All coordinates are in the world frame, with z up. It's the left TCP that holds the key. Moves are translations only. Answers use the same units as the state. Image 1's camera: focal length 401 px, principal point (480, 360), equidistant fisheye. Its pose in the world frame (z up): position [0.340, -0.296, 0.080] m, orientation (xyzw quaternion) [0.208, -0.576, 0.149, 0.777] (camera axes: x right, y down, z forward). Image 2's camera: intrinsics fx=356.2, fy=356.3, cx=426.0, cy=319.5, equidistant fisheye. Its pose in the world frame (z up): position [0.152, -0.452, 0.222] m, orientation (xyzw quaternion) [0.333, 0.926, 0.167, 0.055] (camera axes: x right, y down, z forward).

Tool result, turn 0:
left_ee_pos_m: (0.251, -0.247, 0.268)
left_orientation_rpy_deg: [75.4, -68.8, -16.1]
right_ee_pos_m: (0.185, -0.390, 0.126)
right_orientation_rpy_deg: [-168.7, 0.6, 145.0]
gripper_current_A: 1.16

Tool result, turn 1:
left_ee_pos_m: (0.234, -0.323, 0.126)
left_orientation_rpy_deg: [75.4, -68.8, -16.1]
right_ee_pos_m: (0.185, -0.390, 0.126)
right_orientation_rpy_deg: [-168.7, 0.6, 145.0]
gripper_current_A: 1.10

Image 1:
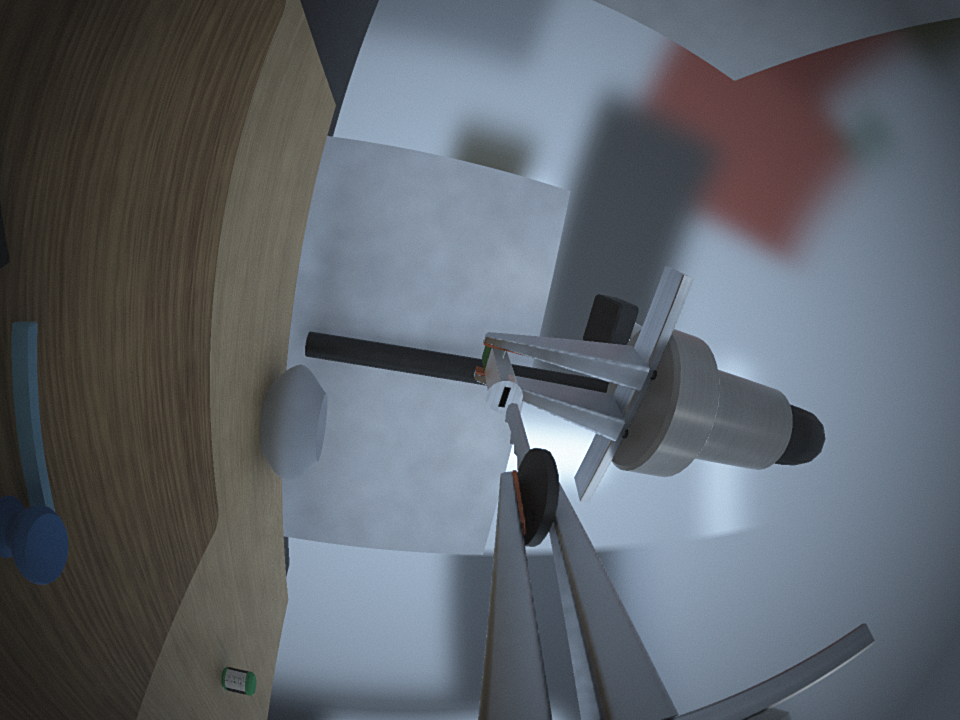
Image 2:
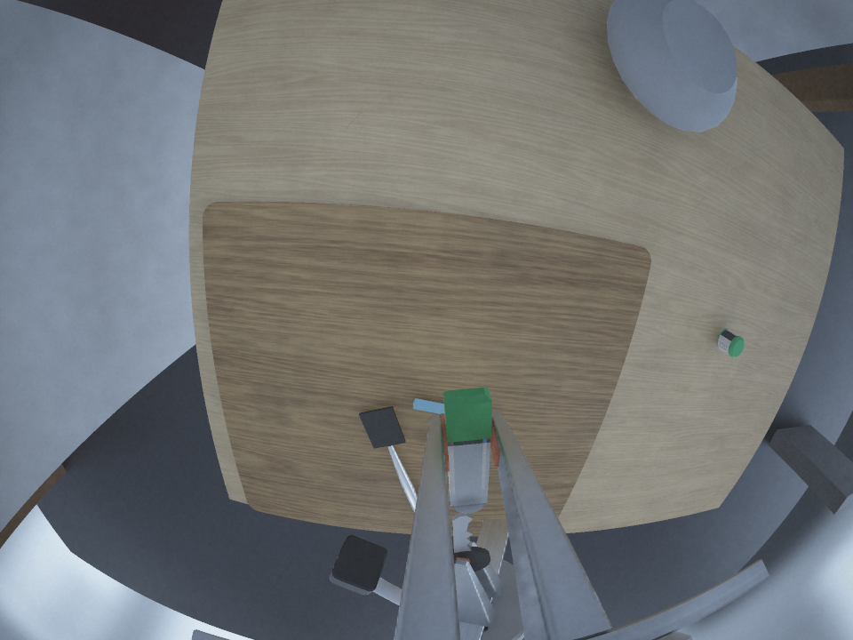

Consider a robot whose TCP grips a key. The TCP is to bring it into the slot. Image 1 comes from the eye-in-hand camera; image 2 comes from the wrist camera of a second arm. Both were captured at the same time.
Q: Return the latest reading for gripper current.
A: 1.10 A

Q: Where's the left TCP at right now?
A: (0.234, -0.323, 0.126)

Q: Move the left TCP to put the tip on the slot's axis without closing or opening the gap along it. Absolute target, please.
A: (0.232, -0.322, 0.126)
